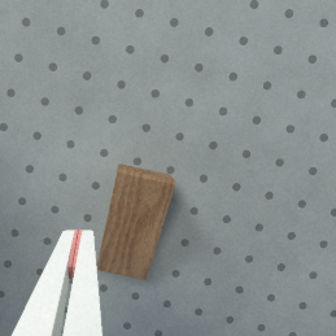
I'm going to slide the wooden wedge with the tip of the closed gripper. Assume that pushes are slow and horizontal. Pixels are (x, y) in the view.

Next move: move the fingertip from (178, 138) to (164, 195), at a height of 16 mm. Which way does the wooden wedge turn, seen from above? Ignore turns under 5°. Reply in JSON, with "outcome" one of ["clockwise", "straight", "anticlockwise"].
{"outcome": "clockwise"}
